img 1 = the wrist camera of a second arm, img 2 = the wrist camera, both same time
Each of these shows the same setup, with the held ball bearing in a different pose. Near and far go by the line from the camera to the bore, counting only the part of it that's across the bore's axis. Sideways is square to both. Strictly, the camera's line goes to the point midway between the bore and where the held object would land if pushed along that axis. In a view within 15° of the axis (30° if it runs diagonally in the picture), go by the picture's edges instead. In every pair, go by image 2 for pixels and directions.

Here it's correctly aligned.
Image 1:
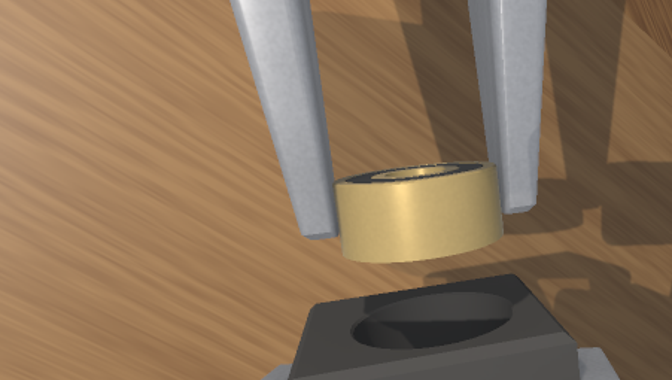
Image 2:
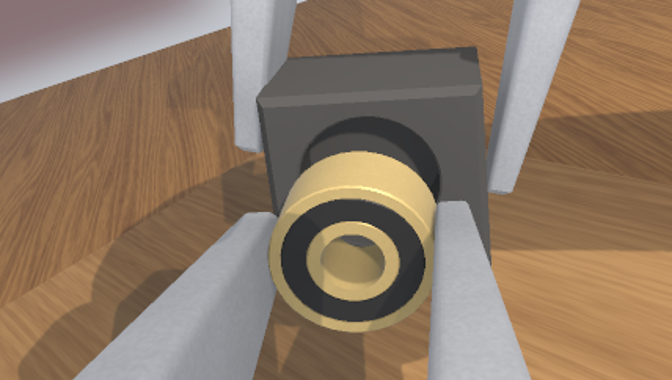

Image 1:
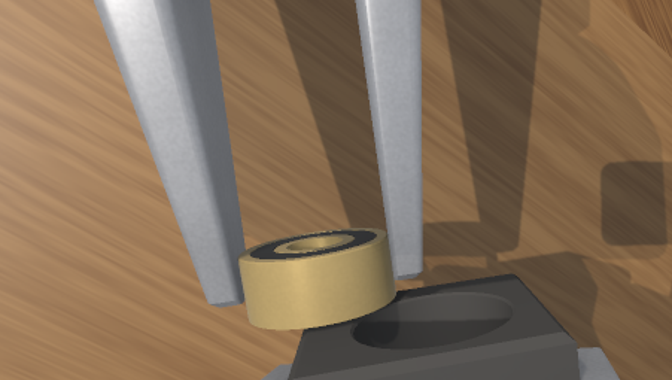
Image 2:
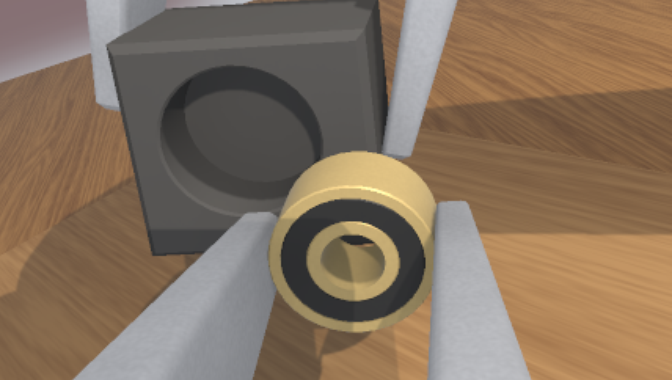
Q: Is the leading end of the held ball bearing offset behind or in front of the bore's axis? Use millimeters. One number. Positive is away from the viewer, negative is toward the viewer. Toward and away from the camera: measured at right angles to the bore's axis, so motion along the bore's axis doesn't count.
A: 6

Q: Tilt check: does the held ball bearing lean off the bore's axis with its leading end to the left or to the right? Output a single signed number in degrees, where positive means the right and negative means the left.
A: 0

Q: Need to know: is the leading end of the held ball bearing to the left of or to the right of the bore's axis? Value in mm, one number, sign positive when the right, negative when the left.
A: 26
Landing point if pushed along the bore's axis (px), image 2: (362, 218)
